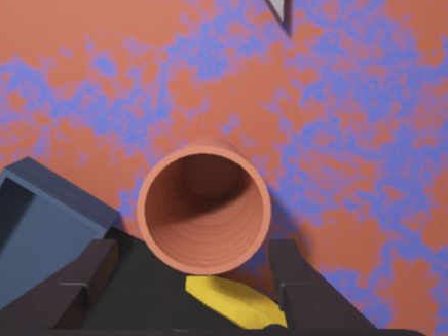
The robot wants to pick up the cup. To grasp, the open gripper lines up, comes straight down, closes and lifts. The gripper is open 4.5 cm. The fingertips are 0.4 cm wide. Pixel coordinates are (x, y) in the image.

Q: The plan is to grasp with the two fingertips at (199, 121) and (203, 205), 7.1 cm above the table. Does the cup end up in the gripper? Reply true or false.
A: true
